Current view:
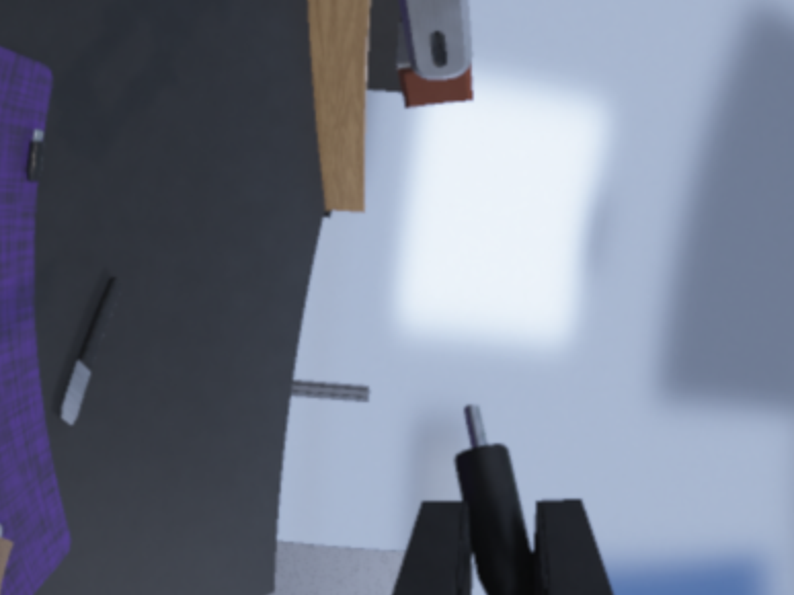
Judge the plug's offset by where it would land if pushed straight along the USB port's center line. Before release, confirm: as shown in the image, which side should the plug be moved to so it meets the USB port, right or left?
Left
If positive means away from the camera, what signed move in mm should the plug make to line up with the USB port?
-24 mm
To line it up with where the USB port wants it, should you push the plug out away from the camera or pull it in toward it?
Pull in
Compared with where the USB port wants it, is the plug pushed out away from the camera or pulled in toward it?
Pushed out
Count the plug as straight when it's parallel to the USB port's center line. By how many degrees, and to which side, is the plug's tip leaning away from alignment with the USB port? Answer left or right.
6.8 degrees, left
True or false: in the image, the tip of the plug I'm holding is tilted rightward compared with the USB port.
False
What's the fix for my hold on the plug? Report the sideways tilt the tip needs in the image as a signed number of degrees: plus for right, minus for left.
6.8°
